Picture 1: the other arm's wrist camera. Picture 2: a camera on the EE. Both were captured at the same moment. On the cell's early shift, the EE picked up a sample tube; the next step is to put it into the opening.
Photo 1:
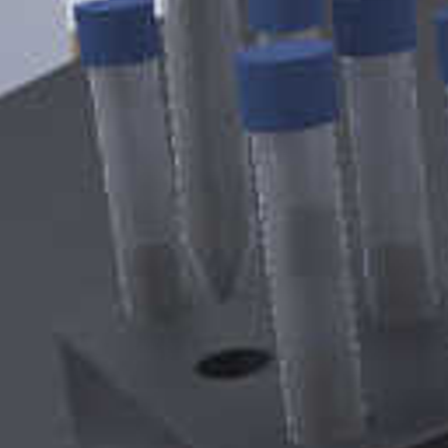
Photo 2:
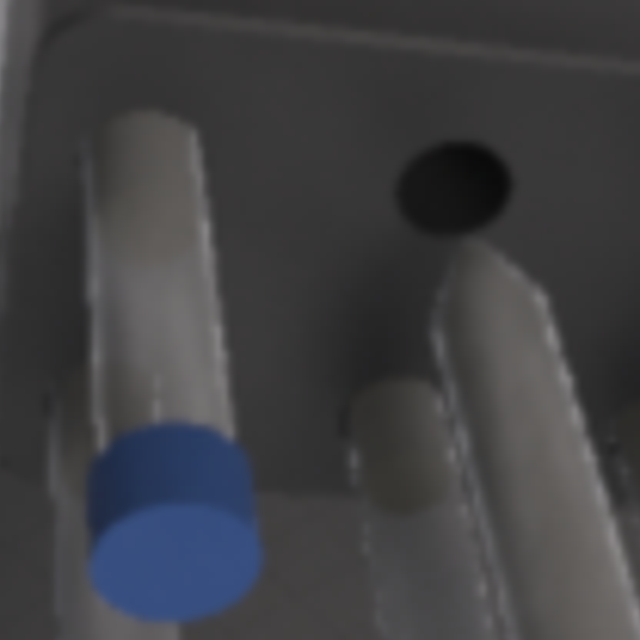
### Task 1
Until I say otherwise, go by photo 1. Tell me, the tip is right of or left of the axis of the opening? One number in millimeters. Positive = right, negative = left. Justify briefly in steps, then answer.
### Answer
Tip at [224, 304], opening at [234, 363]
Gap along the axis ≈ 10.7 mm
Pushed straight in, it lands at [232, 363]
Its miss has a component of 1.5 px left
Scale that way ≈ 6.06 px/mm
Offset = 1.5 / 6.06 = 0.2 mm
Answer: -0.2
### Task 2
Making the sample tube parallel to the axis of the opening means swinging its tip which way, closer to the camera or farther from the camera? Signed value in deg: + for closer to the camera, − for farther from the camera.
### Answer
-3
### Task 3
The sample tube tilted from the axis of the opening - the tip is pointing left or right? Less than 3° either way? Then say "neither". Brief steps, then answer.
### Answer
Tip at [224, 304]
30 mm back along its center line: [209, 125]
If it were straight, that would be at [201, 129]
The difference has a component of 8.3 px right
At about 6.31 px/mm, that's 8.3 / 6.31 = 1.3 mm
Its back end leans asin(1.3 / 30) = 2° that way, so its tip points left
Answer: neither
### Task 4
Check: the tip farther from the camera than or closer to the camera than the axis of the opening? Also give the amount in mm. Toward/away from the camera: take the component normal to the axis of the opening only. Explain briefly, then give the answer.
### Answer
Photo 1: tip at [224, 304], opening at [234, 363]
Photo 2: tip at [470, 247], opening at [454, 190]
Let g be the gap along the axis, d the offset away from photo 1's camera, and s the offset to the right in photo 1
s ≈ -0.2 mm
In photo 1 it looks 9.8 mm out along the axis: 0.93 g + 0.38 d = 9.8
In photo 2 it looks 0.0 mm across the axis (right is positive): 0.69 d - 0.72 s = 0.0
Solving: g = 10.6 mm, d = -0.2 mm
Answer: Closer, 0.2 mm
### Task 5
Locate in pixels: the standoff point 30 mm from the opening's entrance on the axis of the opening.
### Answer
[211, 192]
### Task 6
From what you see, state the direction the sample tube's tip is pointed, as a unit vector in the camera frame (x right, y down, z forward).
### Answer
[0.05, 0.98, 0.21]
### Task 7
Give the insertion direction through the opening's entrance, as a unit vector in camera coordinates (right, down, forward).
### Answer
[0.09, 0.96, 0.27]
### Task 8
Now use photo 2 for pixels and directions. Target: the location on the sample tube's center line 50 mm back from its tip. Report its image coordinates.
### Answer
[573, 620]
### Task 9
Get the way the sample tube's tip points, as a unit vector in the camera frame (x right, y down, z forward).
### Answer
[-0.24, -0.69, 0.69]
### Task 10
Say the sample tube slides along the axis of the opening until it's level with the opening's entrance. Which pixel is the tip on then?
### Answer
[454, 187]
